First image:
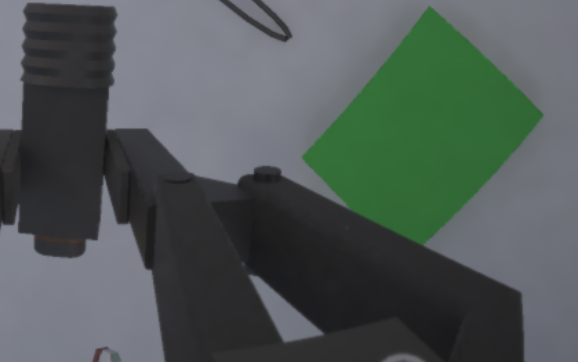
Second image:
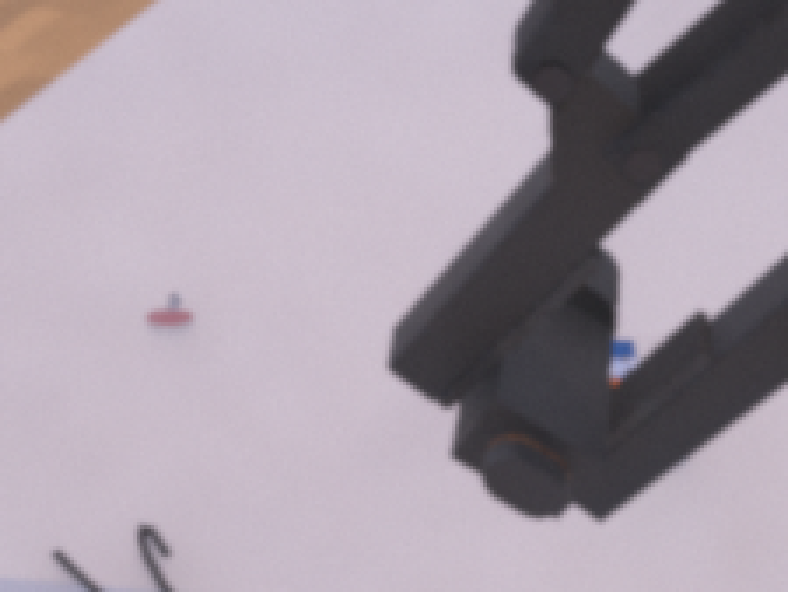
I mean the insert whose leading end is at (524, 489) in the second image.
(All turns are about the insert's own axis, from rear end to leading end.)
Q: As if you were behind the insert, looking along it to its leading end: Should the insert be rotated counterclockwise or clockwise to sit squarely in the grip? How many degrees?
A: 8° counterclockwise
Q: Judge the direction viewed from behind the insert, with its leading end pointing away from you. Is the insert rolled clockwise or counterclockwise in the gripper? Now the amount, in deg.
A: 8° clockwise
